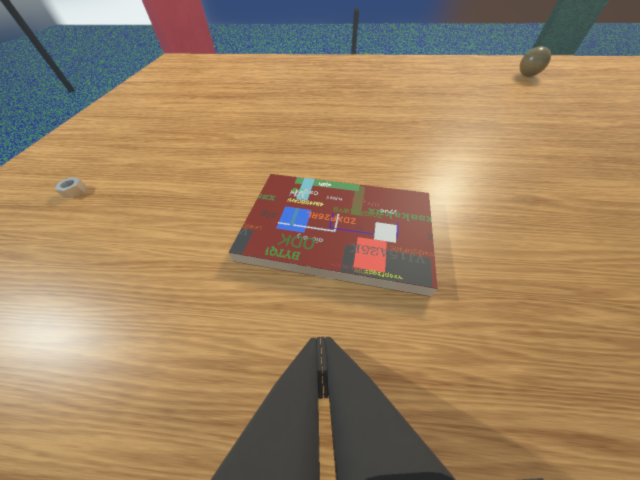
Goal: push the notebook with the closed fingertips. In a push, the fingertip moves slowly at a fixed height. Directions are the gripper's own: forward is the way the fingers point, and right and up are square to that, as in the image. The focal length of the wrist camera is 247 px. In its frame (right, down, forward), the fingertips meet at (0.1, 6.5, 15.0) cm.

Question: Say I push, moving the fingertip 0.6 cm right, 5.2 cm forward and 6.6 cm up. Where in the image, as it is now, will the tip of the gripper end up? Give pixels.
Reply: (322, 238)

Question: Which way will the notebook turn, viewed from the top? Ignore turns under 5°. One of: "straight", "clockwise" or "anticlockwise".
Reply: clockwise
